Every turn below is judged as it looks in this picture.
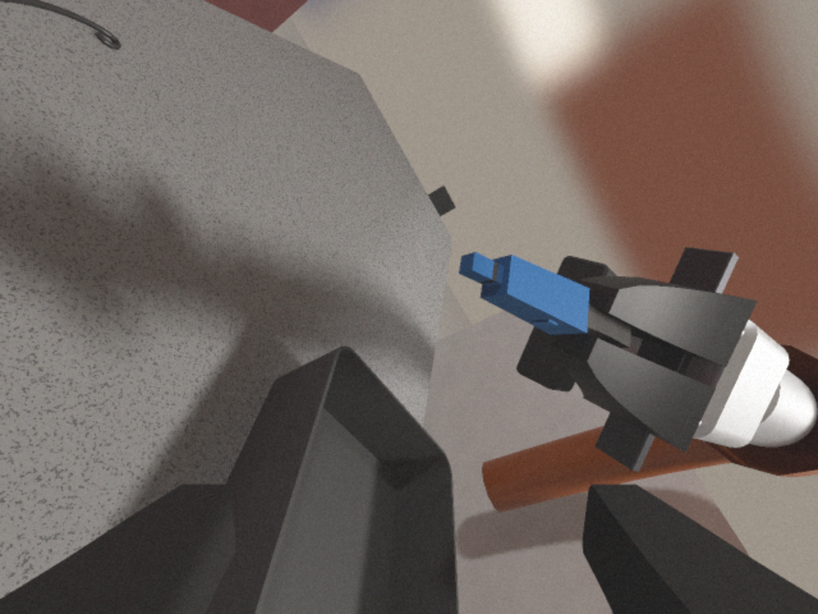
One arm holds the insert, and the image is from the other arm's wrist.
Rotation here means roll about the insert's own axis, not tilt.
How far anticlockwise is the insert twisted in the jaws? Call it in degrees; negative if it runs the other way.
22
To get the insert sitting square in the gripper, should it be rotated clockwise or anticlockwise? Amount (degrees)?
clockwise, 22°
